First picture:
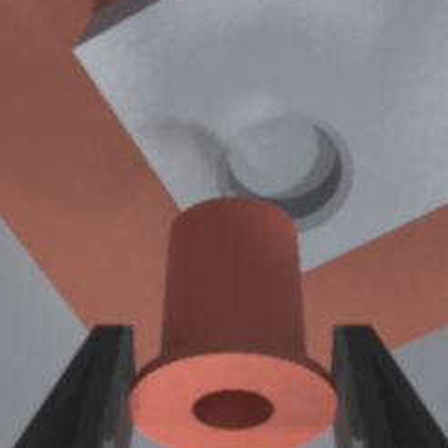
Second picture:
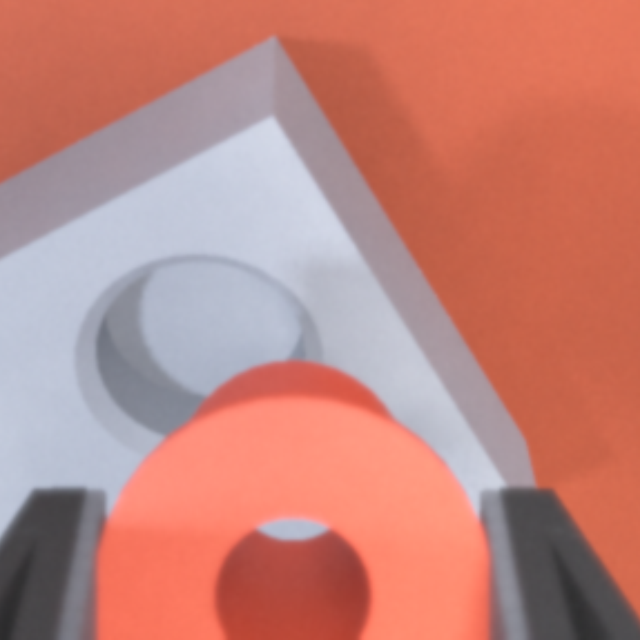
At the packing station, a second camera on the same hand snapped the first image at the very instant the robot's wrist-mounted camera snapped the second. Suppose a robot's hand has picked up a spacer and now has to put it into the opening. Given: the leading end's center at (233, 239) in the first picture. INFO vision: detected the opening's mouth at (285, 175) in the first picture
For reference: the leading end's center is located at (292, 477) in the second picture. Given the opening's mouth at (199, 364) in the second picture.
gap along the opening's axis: 21 mm
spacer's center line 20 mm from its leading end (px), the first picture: (233, 345)
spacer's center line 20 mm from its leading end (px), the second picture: (293, 549)
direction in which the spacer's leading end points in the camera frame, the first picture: [0.00, -0.66, 0.75]
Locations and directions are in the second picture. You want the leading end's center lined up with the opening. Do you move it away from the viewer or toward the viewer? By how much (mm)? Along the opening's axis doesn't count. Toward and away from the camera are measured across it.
2 mm away
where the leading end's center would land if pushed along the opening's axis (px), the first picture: (233, 181)
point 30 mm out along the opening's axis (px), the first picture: (296, 262)
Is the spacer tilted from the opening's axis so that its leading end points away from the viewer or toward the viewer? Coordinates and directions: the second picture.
away
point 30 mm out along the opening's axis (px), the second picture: (180, 551)
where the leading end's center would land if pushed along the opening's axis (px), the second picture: (292, 353)
